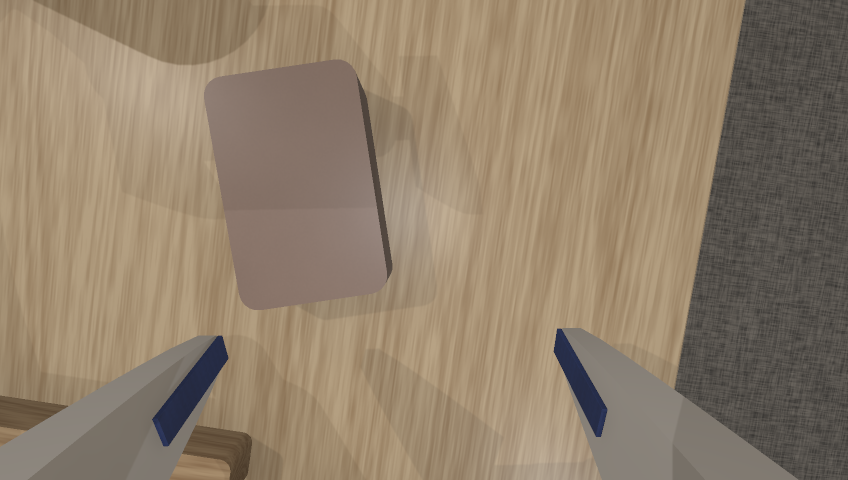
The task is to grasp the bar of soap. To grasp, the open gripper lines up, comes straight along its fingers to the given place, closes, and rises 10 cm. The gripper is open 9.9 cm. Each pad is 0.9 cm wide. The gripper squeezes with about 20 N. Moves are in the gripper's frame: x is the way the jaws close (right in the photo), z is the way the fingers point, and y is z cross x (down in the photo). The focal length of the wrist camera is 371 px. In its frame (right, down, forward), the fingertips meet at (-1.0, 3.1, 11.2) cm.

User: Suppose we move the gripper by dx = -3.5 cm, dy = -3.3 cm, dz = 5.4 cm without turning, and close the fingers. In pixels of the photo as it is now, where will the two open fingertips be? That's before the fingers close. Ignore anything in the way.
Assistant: (184, 193) and (432, 188)

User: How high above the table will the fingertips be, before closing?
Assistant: 1.2 cm

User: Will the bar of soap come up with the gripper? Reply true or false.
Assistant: true

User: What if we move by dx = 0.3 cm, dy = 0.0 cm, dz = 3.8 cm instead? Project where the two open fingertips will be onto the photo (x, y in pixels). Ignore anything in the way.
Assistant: (280, 282) and (531, 277)

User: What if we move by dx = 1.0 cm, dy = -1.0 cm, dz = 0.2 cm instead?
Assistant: (254, 313) and (589, 306)
